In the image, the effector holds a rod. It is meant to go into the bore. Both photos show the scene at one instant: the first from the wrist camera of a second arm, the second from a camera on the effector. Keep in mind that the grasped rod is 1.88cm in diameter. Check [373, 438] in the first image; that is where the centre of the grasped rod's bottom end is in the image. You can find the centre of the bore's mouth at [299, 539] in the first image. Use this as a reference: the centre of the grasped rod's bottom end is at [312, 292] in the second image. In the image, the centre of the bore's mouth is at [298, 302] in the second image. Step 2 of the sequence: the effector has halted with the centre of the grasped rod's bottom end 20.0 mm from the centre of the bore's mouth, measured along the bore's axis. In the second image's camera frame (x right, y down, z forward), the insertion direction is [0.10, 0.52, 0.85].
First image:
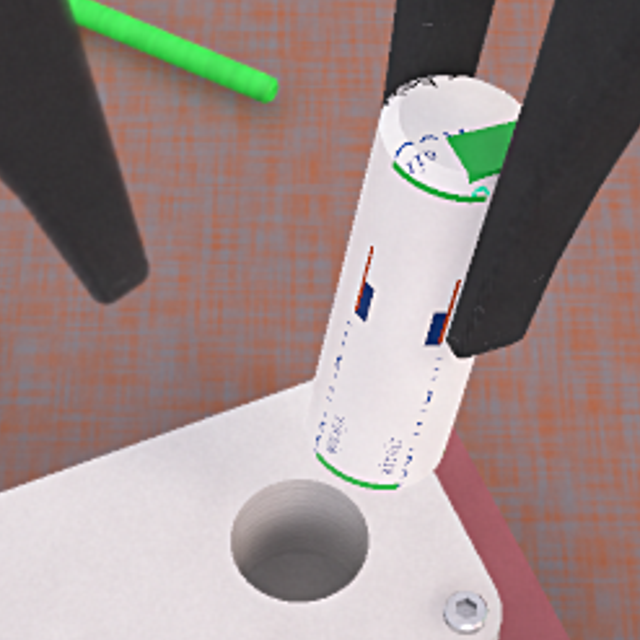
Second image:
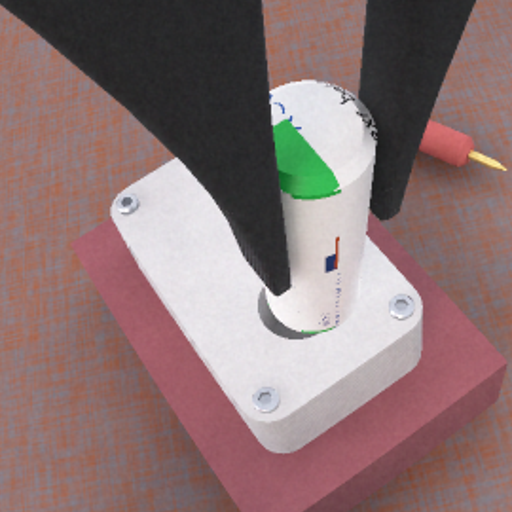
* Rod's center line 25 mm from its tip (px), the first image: [407, 319]
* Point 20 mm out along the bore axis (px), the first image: [300, 462]
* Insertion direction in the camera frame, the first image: [-0.03, 0.66, 0.75]
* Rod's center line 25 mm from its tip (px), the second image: [311, 240]
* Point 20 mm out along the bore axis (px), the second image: [286, 257]
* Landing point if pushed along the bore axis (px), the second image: [322, 334]
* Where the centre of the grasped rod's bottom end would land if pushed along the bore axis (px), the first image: [368, 515]
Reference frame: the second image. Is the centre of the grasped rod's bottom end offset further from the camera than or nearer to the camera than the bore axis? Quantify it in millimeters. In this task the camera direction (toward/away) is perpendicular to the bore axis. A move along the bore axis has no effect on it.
Nearer, 9.6 mm
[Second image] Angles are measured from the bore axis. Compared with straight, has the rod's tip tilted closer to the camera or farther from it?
Farther from the camera.
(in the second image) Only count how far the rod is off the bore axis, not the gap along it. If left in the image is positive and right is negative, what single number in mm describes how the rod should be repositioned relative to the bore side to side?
+3.5 mm
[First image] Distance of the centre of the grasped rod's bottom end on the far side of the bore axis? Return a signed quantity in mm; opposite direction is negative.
4.0
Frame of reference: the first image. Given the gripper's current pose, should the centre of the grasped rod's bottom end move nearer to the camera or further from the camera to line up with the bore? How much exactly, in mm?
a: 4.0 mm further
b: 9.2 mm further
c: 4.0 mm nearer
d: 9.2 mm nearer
c
